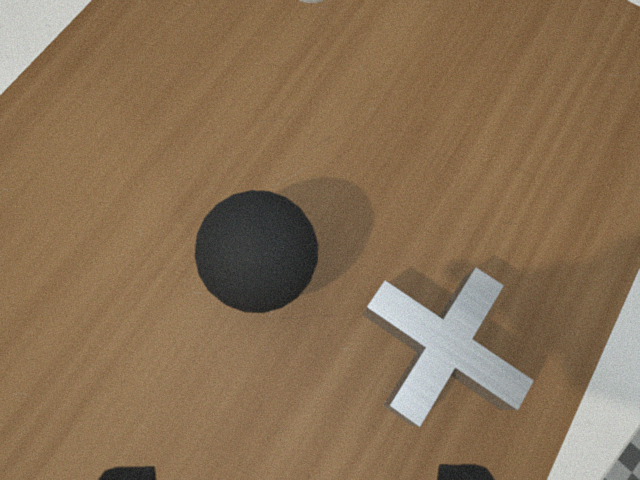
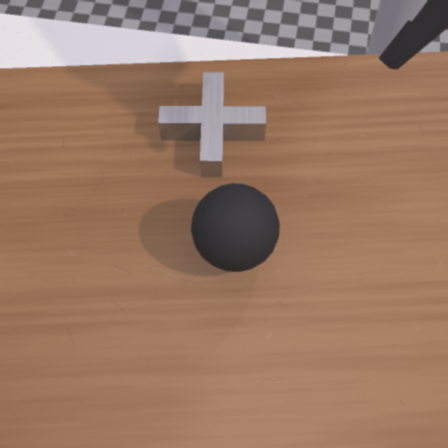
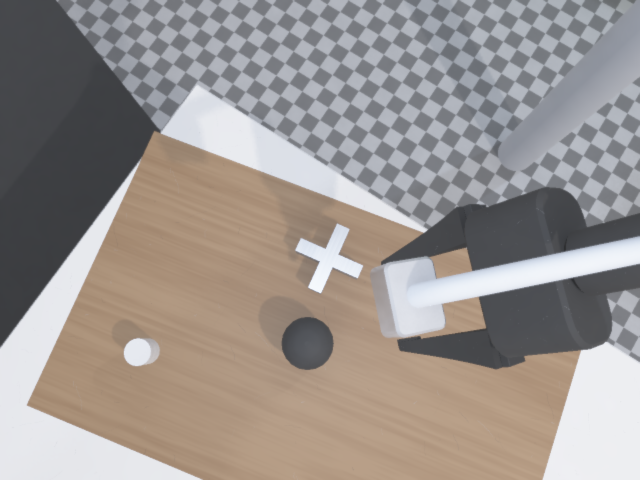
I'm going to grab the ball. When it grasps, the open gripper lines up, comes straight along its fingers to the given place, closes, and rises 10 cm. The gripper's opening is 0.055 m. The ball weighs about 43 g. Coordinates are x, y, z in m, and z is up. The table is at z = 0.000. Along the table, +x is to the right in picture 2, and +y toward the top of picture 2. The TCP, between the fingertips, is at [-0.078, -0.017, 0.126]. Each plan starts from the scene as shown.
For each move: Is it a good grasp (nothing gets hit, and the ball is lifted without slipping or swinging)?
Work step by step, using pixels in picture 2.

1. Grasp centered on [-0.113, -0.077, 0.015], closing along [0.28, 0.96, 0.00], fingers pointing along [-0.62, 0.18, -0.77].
Open fingertips: [252, 280] and [275, 201]
Their height above the table: 0.015 m
Way in: clear.
The fingers overlap it by 0.016 m from their tips.
They only catch its edge, so the first finger pushes it aside.
Answer: No

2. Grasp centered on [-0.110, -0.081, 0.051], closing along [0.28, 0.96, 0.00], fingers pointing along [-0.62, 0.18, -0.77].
Open fingertips: [260, 259] and [284, 174]
Their height above the table: 0.051 m
Way in: clear.
Between the pads: nothing. They close 0.008 m short of it.
Answer: No

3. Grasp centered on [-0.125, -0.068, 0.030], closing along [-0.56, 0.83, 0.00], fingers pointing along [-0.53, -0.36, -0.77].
Open fingertips: [217, 181] and [272, 249]
Their height above the table: 0.030 m
Way in: clear.
The fingers overlap it by 0.017 m from their tips.
Width at the pads: 0.047 m
Once gripped, the pads press on it about 20° from head-on.
Weight: about 43 g
Center of mass: [235, 227]
The pads can hold that.
Answer: Yes
